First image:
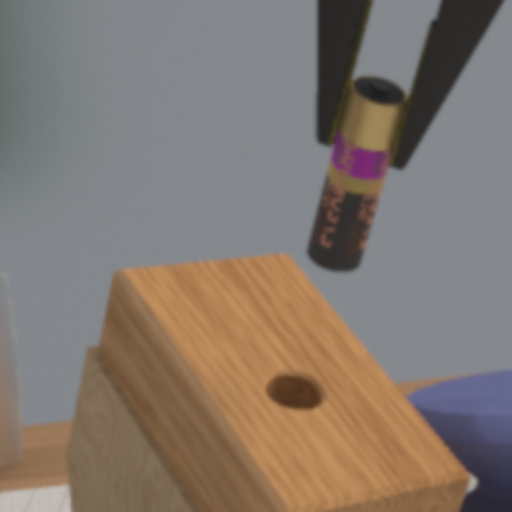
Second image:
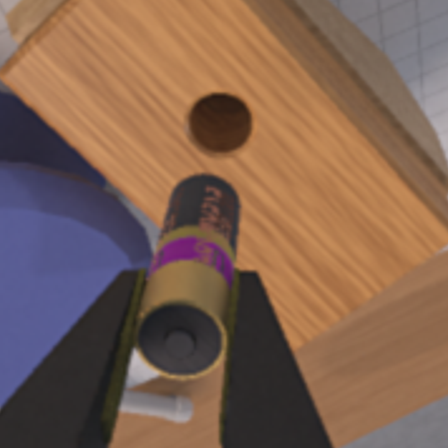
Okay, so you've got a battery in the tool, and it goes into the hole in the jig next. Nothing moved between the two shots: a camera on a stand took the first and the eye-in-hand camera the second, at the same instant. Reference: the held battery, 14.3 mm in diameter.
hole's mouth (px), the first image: (295, 389)
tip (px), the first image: (333, 256)
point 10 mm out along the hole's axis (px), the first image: (303, 360)
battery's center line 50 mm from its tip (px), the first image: (379, 89)
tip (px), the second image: (205, 205)
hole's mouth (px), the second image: (220, 124)
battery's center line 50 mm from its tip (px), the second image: (180, 341)
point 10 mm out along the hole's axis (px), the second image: (217, 141)
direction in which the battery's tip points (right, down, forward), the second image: [0.01, -0.47, 0.88]
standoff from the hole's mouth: 44 mm
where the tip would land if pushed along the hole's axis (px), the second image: (218, 123)
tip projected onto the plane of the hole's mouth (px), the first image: (296, 390)
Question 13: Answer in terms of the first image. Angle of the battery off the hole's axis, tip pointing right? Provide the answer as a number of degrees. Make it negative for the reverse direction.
0
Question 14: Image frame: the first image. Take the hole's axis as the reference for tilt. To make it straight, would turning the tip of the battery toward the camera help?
Yes
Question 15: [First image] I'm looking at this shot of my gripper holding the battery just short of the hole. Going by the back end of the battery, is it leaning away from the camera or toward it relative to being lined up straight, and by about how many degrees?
Toward the camera, 3°
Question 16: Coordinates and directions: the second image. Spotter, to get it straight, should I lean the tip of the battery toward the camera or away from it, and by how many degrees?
Toward the camera, 3°
